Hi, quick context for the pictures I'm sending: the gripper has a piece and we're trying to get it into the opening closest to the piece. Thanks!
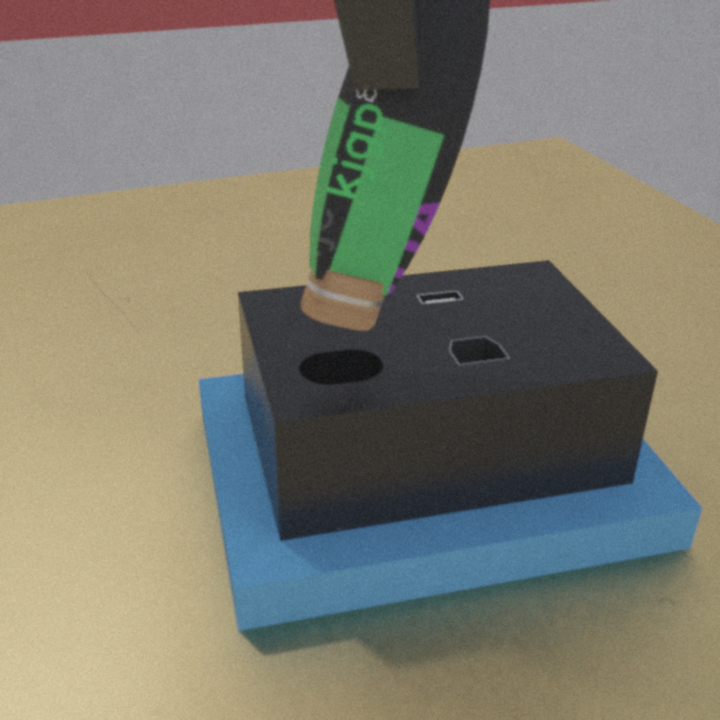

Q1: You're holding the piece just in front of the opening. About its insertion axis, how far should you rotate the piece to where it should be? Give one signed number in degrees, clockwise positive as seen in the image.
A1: -3.1°
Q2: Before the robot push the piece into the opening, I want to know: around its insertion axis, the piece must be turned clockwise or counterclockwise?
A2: Counterclockwise
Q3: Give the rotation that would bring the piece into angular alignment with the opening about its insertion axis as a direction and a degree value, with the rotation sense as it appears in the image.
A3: anticlockwise 3.1 deg
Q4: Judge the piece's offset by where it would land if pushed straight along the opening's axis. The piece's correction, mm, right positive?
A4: 1.1 mm
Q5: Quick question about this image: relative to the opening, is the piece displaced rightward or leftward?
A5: It's displaced leftward.
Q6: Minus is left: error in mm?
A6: -1.1 mm
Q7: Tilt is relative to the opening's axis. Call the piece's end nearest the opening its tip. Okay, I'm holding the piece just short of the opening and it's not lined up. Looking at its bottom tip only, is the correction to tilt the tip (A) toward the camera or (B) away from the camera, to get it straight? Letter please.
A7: B
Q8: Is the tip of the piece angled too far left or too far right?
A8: Too far left
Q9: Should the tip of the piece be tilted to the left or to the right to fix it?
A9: The tip should be tilted to the right.
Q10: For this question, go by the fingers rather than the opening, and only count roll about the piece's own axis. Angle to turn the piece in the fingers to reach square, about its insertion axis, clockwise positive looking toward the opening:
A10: +25.0°
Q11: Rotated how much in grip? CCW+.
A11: +25.0°
